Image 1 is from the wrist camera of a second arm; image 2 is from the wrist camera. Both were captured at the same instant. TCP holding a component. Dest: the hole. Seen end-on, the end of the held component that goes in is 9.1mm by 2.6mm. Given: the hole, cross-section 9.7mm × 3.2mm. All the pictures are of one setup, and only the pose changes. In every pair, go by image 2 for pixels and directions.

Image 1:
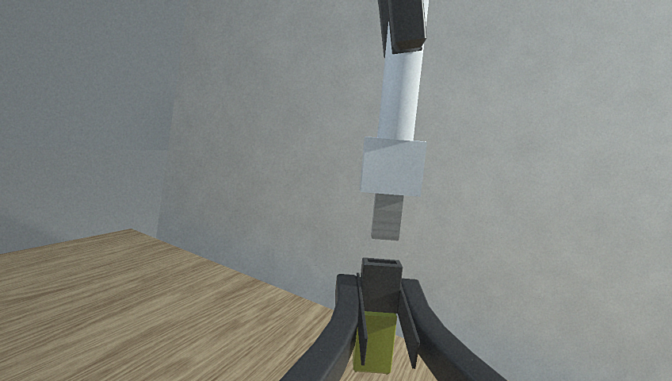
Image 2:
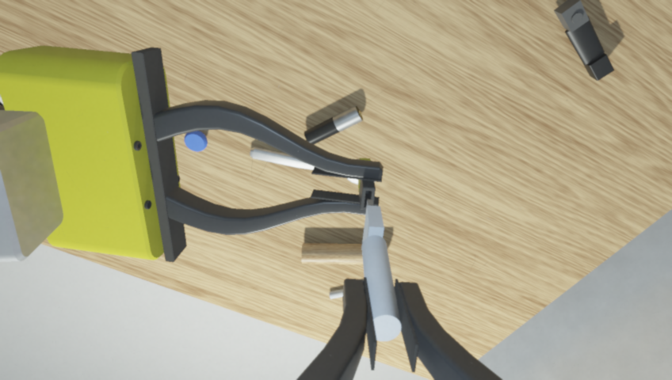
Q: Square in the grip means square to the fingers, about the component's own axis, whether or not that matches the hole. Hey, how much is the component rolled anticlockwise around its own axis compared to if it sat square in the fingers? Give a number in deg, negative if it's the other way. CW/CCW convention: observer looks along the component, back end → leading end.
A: 0
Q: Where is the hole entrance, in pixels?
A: x=367, y=199

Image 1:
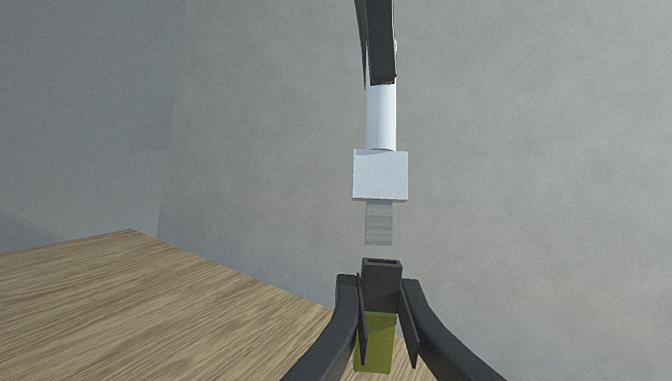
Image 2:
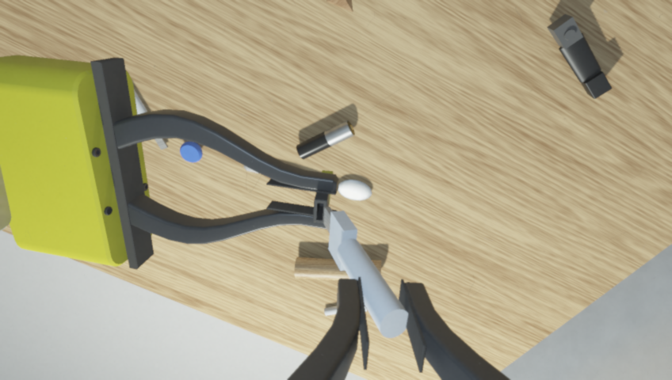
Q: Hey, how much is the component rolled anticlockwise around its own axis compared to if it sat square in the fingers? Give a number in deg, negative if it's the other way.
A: 0
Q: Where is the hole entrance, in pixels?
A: x=319, y=211

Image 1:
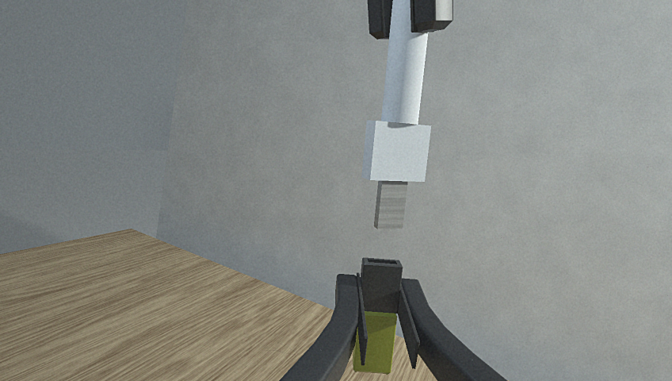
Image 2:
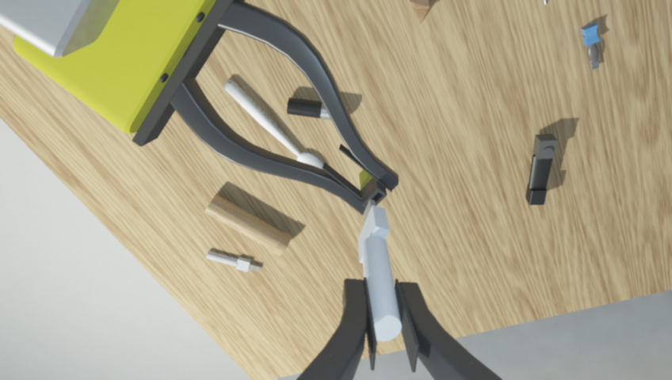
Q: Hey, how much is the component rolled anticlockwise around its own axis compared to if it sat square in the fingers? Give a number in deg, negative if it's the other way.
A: -14
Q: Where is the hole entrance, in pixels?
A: x=374, y=200

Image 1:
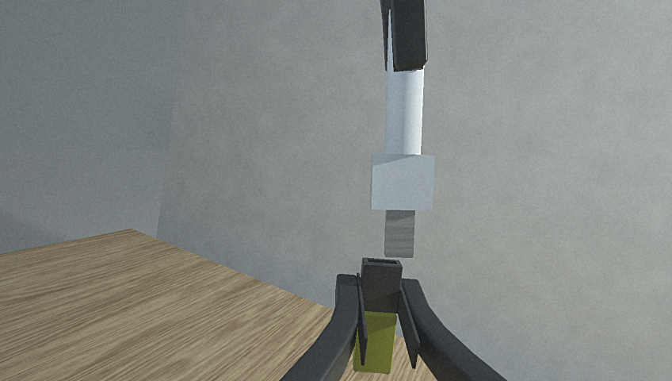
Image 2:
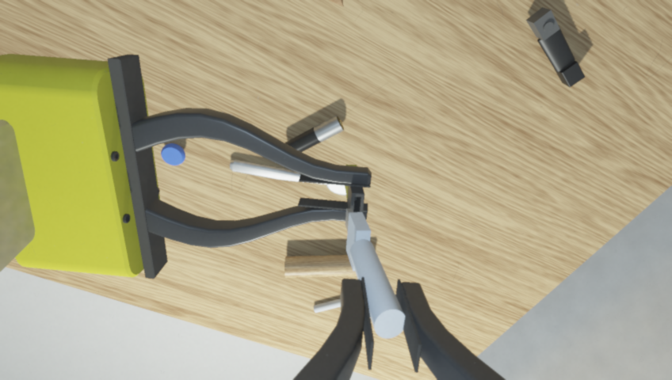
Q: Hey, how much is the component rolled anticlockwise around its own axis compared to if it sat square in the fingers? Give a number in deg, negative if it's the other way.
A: 0
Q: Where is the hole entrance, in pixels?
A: x=357, y=205
